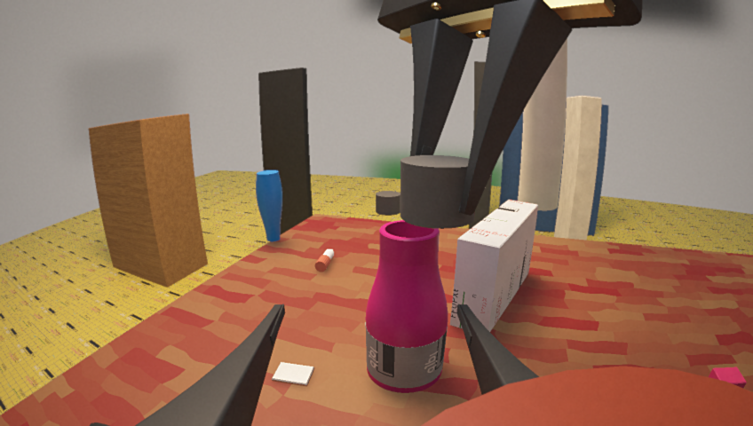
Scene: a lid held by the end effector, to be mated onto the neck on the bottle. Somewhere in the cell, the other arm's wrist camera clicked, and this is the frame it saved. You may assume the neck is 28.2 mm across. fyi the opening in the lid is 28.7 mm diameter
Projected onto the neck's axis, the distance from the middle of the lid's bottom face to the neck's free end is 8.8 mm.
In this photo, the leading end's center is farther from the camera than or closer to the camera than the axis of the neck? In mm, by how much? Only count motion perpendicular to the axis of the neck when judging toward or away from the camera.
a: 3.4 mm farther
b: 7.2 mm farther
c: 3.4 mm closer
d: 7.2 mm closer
d
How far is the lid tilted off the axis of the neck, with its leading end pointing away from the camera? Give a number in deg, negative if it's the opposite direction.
0
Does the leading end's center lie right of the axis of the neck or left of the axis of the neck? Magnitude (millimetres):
right, 12.5 mm
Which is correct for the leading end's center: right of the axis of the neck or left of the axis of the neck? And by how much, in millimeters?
right, 12.5 mm
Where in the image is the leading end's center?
(437,216)
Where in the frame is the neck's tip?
(409,228)
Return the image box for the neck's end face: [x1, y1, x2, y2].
[380, 220, 438, 239]
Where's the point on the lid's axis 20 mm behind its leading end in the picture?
(438,171)
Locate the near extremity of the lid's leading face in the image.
(438,228)
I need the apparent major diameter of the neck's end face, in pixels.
57 px
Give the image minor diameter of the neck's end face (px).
19 px
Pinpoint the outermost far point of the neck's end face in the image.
(410,219)
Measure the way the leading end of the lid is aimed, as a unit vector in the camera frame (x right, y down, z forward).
[0.01, 0.96, 0.29]
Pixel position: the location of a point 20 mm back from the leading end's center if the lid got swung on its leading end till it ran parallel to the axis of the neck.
(438,171)
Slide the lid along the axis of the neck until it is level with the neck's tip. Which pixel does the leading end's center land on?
(436,235)
